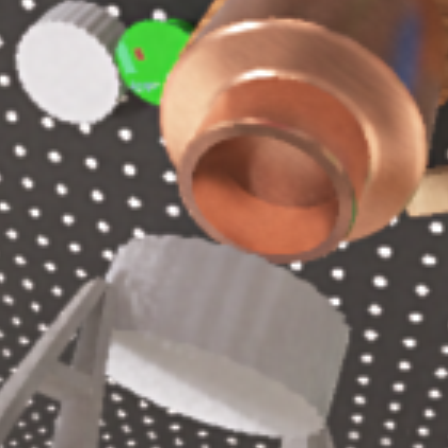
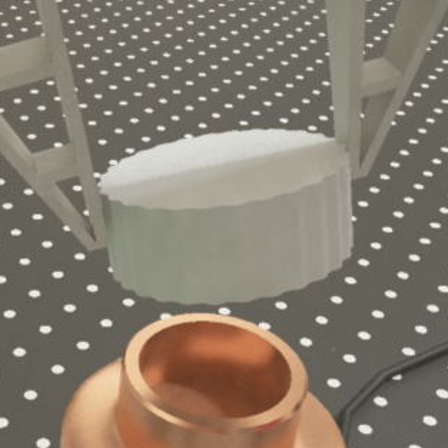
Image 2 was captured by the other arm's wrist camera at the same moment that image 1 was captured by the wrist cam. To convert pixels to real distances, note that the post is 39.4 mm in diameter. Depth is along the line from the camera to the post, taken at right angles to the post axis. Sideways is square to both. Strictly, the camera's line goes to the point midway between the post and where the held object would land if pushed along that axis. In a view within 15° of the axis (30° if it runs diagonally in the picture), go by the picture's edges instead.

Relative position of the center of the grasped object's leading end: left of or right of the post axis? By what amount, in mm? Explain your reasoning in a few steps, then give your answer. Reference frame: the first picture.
Leading end at [229, 303], post at [263, 198]
Gap along the axis ≈ 29.4 mm
Pushed straight on, it lands at [272, 201]
Its miss has a component of 8.7 px right
Scale that way ≈ 4.76 px/mm
Offset = 8.7 / 4.76 = 1.8 mm
Final answer: Right, 1.8 mm

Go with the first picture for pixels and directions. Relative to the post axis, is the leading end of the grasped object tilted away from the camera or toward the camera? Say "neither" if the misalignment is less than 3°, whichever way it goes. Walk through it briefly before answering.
If it were straight, the grasped object would be seen about 52° from end-on
It's seen about 68° from end-on
Its rear end leans 68 - 52 = 16° away from the camera, so its leading end points toward the camera
Final answer: Toward
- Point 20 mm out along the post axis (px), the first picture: [235, 264]
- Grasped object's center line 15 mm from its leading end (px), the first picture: [203, 378]
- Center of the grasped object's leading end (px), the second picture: [228, 252]
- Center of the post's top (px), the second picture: [214, 366]
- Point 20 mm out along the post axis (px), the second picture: [227, 288]
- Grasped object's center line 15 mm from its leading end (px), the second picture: [220, 177]
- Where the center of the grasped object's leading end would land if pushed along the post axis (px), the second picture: [209, 370]

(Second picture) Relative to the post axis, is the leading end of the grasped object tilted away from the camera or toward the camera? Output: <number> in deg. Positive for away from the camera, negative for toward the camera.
-8

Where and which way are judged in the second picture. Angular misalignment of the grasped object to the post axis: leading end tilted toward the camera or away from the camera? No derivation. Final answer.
Toward
